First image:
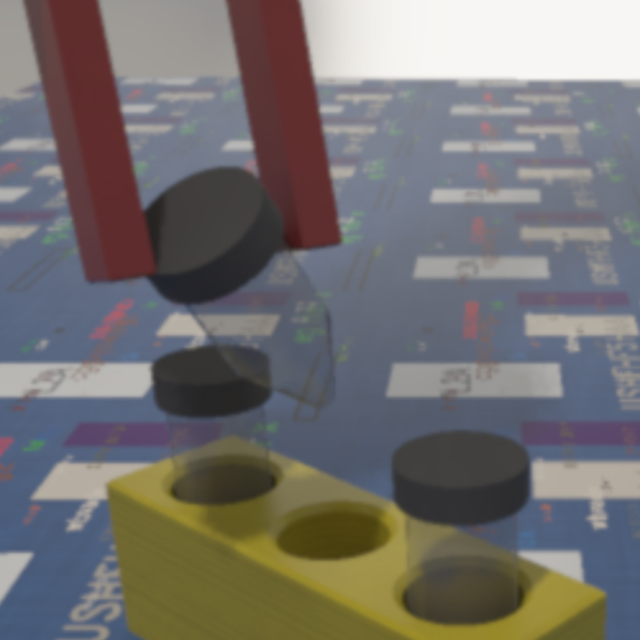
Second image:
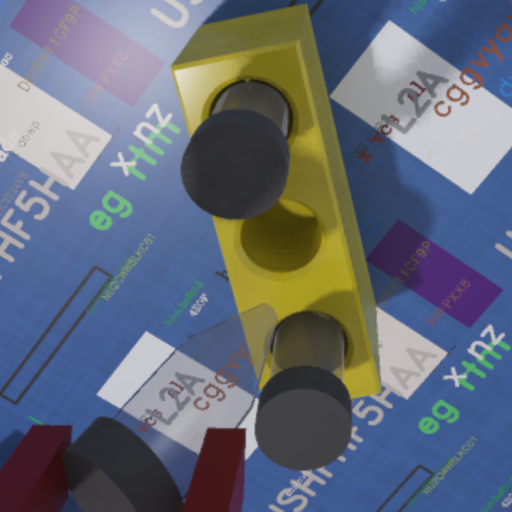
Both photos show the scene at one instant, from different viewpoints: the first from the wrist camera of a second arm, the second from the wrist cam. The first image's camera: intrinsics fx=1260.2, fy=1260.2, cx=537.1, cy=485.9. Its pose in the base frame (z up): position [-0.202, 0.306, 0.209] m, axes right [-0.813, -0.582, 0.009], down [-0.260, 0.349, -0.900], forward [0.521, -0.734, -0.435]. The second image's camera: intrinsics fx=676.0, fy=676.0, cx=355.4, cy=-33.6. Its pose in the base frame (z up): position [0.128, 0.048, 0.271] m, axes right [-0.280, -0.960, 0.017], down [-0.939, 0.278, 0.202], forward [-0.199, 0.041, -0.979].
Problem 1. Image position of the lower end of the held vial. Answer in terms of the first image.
(323, 398)
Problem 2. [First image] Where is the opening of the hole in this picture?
(333, 529)
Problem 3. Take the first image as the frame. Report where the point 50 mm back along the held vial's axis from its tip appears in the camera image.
(218, 250)
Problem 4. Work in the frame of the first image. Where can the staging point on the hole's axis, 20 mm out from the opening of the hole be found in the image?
(328, 456)
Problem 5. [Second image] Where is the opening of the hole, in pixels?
(280, 239)
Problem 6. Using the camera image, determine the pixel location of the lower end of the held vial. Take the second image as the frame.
(269, 312)
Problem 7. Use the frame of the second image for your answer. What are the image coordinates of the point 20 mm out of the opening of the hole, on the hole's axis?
(274, 277)
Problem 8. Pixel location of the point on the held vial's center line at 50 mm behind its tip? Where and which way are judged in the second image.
(137, 469)
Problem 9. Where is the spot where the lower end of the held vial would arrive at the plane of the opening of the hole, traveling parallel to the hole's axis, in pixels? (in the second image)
(280, 239)
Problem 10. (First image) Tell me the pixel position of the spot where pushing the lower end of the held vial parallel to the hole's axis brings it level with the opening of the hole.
(333, 529)
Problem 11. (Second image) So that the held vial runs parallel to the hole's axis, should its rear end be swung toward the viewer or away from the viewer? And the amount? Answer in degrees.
toward, 16°
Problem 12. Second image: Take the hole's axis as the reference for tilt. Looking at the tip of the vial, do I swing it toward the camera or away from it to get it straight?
Away
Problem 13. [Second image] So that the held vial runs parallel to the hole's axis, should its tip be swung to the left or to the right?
left
